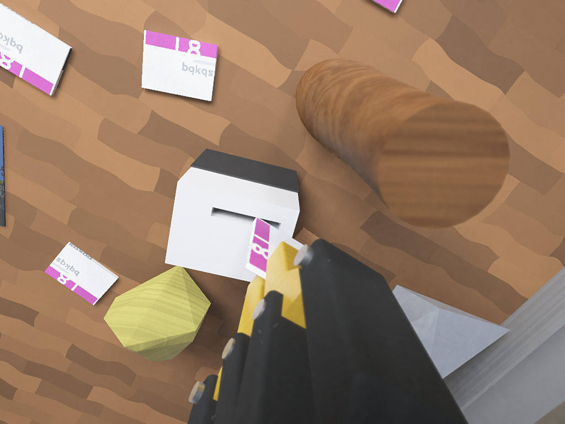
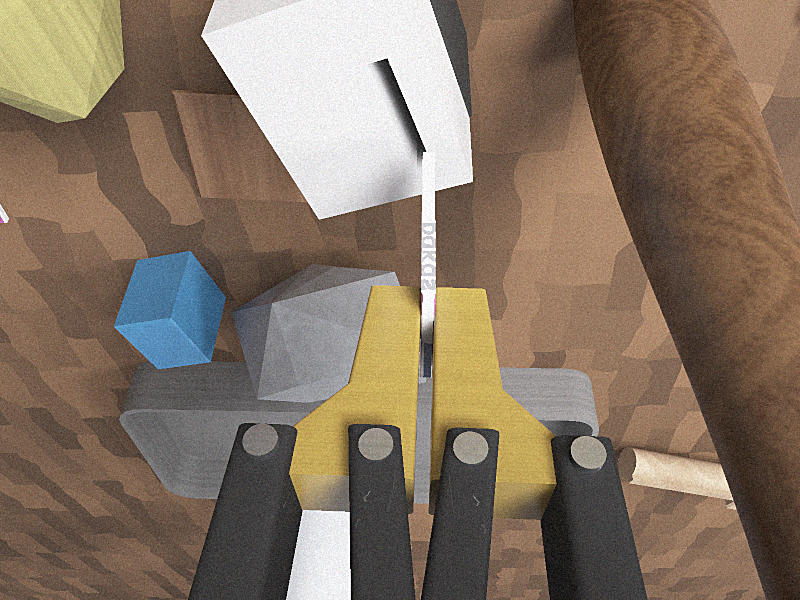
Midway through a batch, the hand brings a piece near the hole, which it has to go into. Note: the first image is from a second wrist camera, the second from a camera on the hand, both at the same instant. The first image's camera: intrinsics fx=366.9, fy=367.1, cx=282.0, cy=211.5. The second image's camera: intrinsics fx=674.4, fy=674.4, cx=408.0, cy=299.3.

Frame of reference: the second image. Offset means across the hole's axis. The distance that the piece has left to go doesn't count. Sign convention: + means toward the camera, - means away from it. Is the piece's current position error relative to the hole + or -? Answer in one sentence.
The error is -.

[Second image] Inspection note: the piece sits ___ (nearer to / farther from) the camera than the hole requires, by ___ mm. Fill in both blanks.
Farther from, 13.6 mm

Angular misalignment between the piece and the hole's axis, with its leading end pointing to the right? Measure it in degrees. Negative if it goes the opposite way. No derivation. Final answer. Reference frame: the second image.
0

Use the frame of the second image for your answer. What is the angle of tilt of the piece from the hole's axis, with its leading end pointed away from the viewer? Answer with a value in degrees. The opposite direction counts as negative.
0

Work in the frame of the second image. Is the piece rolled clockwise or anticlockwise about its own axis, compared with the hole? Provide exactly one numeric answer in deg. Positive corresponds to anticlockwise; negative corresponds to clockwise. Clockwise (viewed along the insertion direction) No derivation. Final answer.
-19

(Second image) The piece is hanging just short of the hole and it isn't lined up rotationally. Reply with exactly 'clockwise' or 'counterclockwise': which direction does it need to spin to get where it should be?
counterclockwise
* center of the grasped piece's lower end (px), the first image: x=284, y=236
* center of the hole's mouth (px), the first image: x=245, y=219
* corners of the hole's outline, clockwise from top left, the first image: x=212, y=206, x=280, y=223, x=278, y=231, x=210, y=215
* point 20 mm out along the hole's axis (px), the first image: x=239, y=243
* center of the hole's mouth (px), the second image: x=403, y=120
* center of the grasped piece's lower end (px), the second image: x=427, y=200
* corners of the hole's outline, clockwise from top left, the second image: x=367, y=64, x=387, y=58, x=434, y=169, x=416, y=174
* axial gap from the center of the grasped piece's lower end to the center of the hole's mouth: 6.5 mm
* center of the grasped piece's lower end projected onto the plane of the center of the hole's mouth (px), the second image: x=427, y=178
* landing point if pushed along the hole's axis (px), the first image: x=284, y=228

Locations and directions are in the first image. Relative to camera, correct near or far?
Near

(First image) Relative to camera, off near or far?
Far

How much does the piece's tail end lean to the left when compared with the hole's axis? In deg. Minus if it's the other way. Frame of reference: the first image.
0
